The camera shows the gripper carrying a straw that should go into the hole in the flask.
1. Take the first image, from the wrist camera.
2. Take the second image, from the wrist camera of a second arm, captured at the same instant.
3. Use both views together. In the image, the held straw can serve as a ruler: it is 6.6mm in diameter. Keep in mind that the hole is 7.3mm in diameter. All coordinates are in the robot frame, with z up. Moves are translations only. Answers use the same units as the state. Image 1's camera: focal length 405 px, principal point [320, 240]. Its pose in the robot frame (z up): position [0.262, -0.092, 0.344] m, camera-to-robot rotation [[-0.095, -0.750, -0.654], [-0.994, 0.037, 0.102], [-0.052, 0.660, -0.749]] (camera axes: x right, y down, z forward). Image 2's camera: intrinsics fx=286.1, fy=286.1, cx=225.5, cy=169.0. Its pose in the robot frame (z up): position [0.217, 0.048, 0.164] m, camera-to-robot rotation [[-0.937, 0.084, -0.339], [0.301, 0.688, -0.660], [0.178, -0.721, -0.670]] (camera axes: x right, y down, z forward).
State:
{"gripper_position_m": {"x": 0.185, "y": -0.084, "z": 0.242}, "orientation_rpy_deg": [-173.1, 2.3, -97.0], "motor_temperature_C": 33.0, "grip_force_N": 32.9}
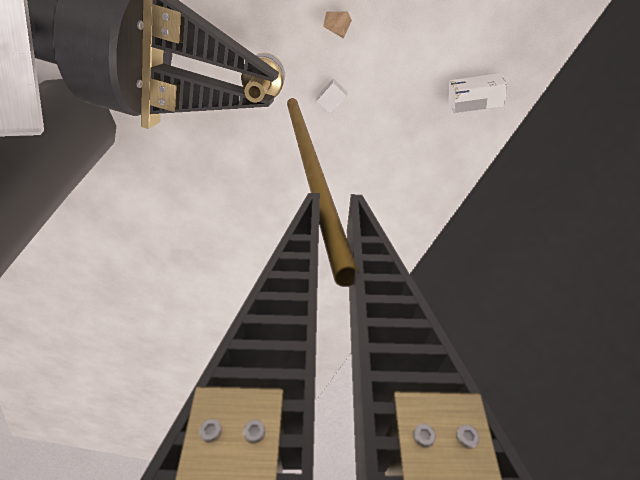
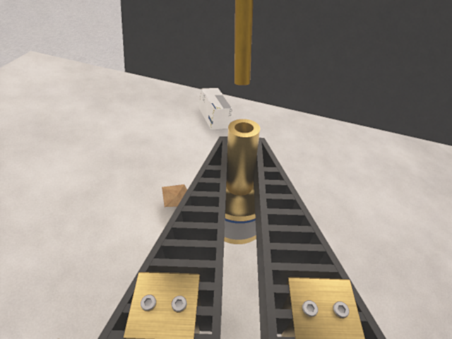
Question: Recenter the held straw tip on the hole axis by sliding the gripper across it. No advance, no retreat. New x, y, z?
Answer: {"x": 0.192, "y": -0.062, "z": 0.242}

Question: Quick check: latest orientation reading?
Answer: [-173.1, 2.3, -97.0]
